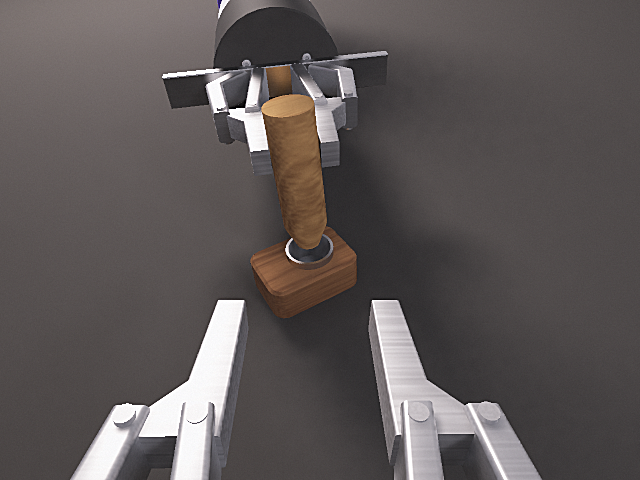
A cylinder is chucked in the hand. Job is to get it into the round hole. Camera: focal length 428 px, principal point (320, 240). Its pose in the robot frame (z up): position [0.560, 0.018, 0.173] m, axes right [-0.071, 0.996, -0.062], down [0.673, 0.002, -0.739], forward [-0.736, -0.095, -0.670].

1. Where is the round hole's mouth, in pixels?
(309, 247)
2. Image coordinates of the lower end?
(308, 241)
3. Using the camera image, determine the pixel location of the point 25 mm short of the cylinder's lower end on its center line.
(302, 202)
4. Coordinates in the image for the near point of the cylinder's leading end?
(309, 249)
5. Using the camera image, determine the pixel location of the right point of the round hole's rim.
(330, 245)
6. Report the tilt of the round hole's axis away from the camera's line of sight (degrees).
47.1
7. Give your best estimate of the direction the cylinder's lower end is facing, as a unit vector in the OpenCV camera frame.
[0.10, 0.75, 0.65]
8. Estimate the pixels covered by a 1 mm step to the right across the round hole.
1.9
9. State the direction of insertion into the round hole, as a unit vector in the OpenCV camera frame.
[0.06, 0.74, 0.67]
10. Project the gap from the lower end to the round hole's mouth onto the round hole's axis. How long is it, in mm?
1.9 mm
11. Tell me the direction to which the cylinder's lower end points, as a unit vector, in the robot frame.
[0.02, 0.04, -1.00]
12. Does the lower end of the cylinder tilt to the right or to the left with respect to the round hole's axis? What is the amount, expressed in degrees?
1.8 deg right
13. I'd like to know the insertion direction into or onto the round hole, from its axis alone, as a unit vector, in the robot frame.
[0.00, 0.00, -1.00]
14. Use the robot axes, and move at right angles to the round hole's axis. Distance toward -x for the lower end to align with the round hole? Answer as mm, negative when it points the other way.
-2.3
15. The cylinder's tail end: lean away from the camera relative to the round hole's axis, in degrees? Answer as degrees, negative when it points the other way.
1.4
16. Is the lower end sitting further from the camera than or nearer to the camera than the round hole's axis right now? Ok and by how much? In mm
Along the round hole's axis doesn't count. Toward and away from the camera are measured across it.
2.4 mm further
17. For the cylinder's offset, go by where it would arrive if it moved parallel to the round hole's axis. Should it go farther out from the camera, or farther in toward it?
Farther in toward the camera, 2.4 mm.
